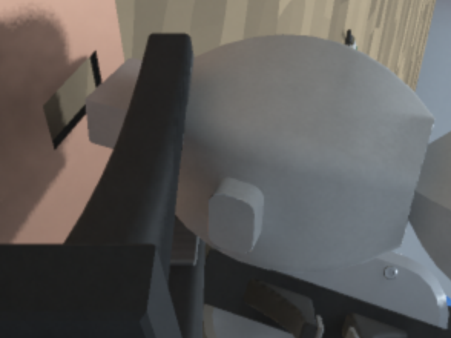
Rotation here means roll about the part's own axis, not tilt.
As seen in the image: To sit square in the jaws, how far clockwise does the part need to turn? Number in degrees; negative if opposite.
-15.3
